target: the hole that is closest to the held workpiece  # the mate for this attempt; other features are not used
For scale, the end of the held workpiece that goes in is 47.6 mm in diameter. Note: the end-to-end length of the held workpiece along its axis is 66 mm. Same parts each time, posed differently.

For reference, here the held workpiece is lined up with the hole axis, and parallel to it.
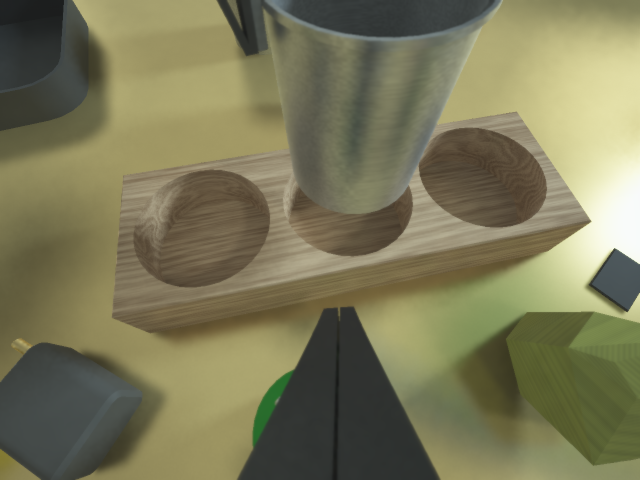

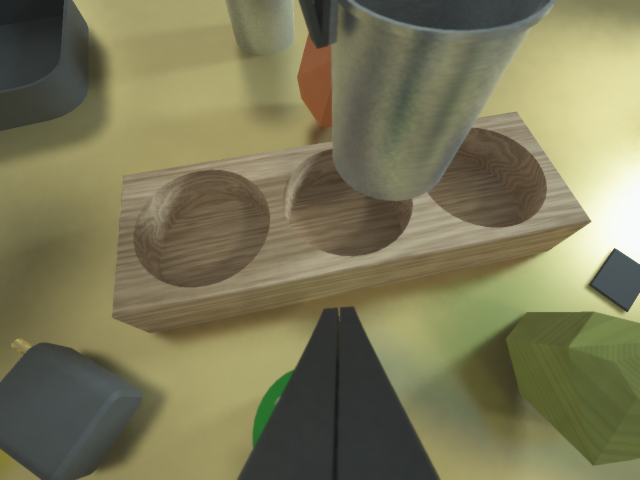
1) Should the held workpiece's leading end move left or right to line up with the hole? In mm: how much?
Left, 13.9 mm
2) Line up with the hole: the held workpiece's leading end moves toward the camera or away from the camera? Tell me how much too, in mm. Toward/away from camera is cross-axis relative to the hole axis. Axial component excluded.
Toward, 11.6 mm
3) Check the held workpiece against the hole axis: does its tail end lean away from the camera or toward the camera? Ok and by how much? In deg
0°

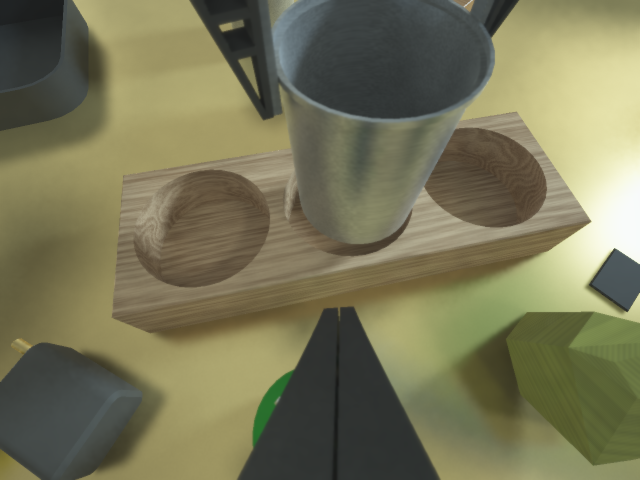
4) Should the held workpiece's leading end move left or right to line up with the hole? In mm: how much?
Left, 3.2 mm
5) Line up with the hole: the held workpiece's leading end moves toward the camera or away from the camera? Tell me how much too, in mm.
Away, 5.3 mm
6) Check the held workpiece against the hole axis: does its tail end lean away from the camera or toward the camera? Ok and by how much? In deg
0°

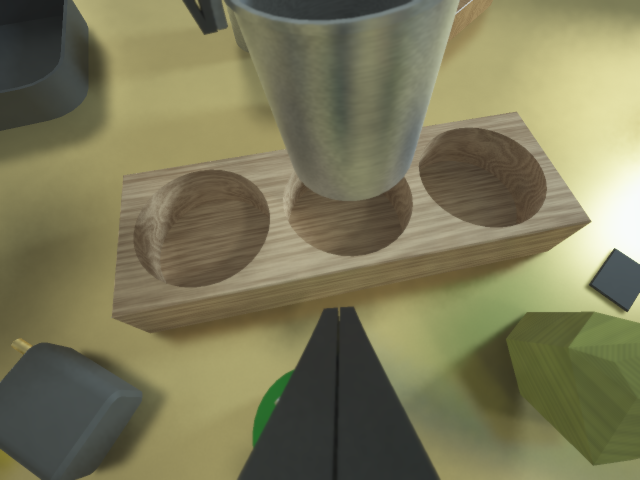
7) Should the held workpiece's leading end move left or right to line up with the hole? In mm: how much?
Right, 1.1 mm
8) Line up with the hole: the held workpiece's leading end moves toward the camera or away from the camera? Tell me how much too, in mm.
Toward, 2.8 mm
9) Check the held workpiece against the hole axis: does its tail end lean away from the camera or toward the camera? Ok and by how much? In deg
Toward, 4°

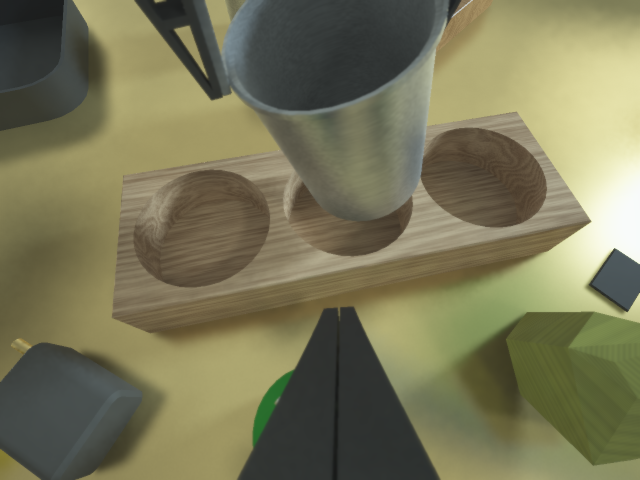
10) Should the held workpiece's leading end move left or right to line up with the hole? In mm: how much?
Left, 4.8 mm
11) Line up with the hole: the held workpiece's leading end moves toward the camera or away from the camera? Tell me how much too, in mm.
Toward, 3.4 mm
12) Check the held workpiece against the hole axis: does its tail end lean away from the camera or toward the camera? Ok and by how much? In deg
Toward, 8°

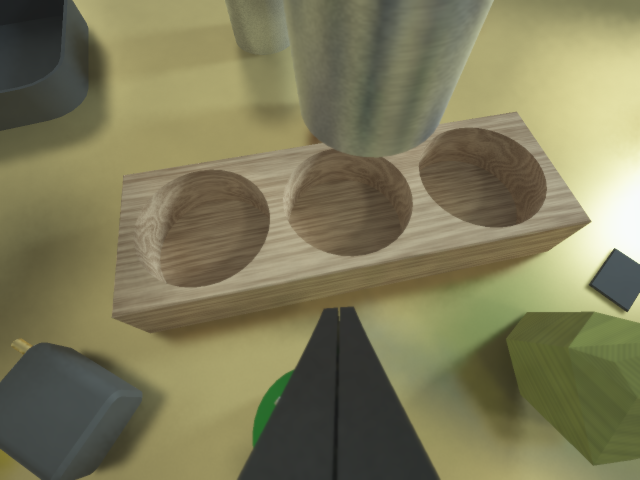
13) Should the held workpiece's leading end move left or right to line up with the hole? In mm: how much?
Left, 3.4 mm
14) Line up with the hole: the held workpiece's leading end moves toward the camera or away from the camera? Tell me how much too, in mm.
Toward, 5.5 mm
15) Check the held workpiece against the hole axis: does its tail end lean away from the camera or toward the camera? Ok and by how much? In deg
Toward, 1°
